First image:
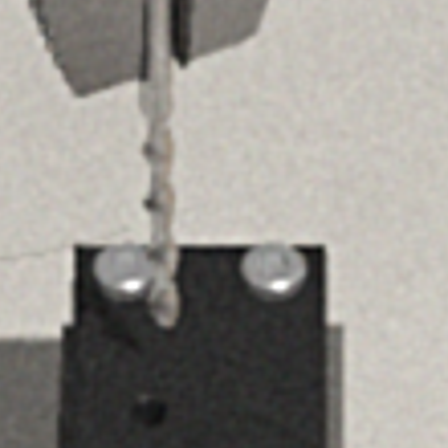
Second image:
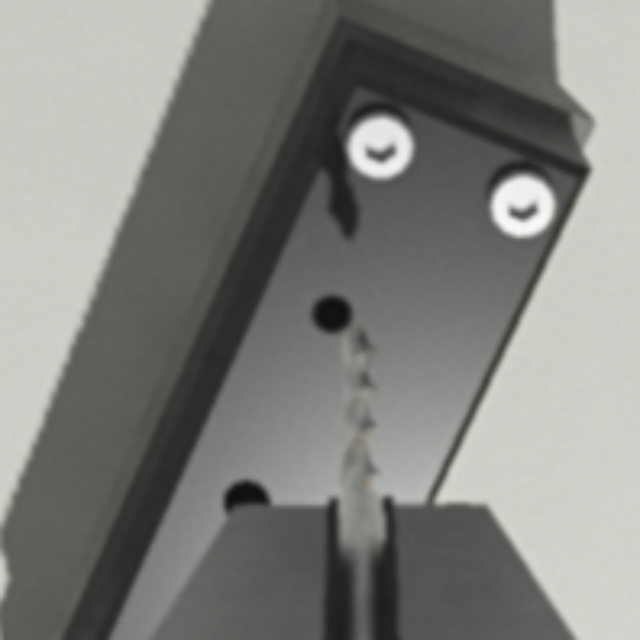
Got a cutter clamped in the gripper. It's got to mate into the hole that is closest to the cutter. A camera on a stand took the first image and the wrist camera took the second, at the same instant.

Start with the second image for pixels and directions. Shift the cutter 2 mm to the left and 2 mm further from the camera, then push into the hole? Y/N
No. Tilt the cutter's back end 3.5 degrees nearer to the camera, pivoting on its leading end. Then make that move, and guide it straight in.
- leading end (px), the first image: [162, 316]
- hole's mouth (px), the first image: [148, 411]
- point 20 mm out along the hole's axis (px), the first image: [143, 277]
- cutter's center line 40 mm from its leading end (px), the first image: [154, 49]
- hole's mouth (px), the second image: [332, 314]
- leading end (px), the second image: [359, 337]
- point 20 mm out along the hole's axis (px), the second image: [334, 390]
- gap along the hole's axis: 11 mm
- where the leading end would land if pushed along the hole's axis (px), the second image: [356, 297]
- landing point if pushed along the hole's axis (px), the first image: [164, 391]
